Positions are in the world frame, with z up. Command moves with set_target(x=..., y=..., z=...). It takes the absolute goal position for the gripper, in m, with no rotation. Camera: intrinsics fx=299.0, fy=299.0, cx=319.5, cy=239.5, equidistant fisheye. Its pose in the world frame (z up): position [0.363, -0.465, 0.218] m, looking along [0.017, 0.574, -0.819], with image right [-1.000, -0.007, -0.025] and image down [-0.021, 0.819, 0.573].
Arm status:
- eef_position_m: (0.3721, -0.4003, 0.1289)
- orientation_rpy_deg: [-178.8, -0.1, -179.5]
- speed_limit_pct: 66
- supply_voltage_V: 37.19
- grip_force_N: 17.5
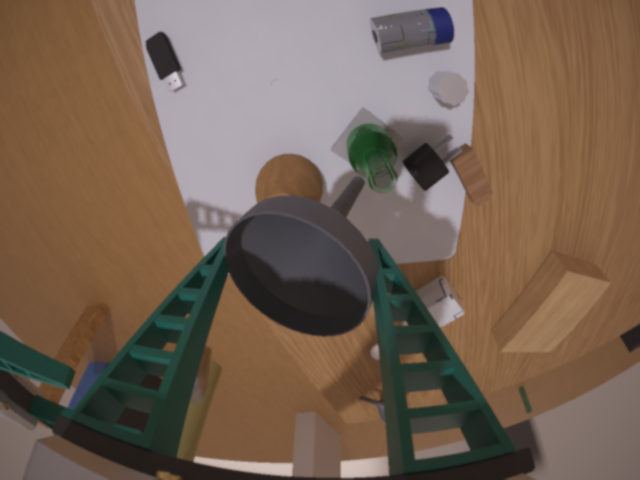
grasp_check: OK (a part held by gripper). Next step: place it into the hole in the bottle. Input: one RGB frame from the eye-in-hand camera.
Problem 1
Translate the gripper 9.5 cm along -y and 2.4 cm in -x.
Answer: set_target(x=0.3481, y=-0.4953, z=0.1289)
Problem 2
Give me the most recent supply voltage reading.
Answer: 37.19 V
